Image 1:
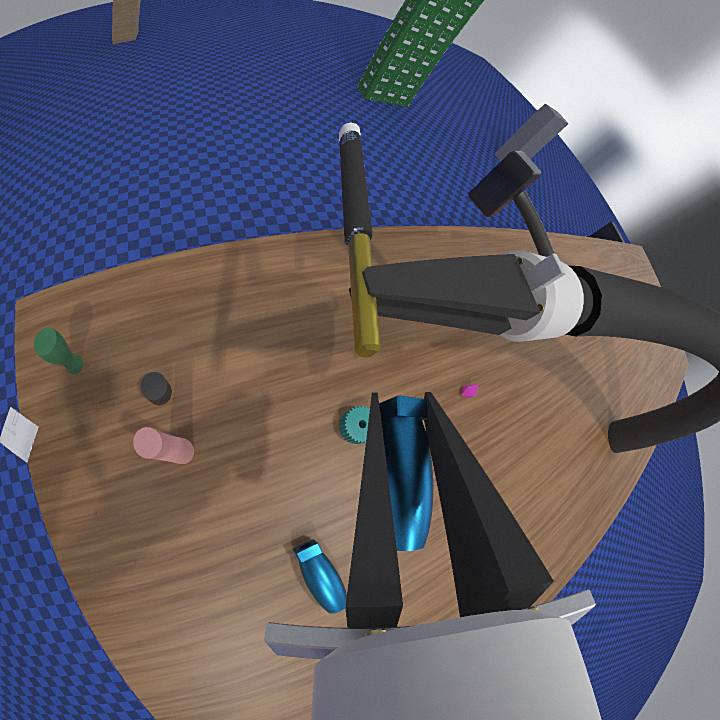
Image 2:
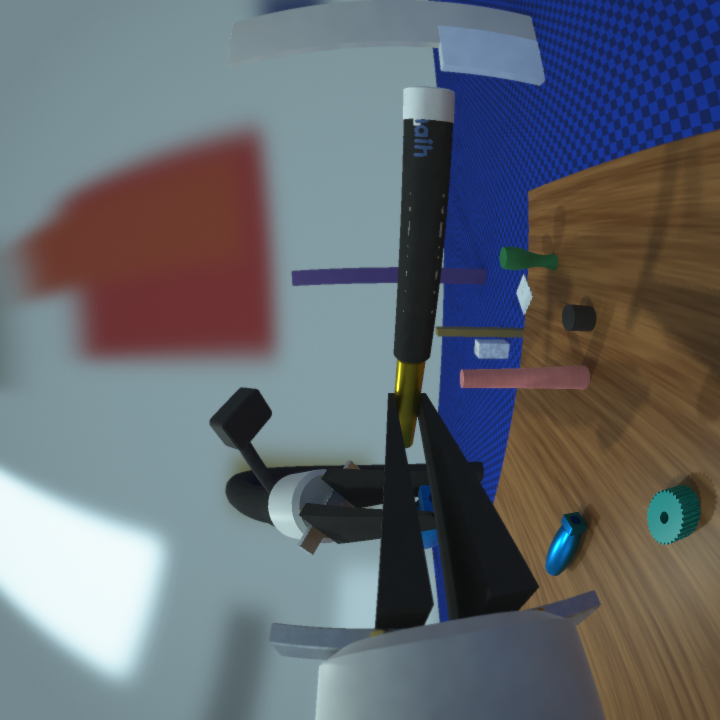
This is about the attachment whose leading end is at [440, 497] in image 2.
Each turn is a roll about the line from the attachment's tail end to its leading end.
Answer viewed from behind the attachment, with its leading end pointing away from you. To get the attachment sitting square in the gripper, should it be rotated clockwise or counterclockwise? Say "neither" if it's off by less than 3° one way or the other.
Counterclockwise
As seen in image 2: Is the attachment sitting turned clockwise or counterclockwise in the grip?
Counterclockwise
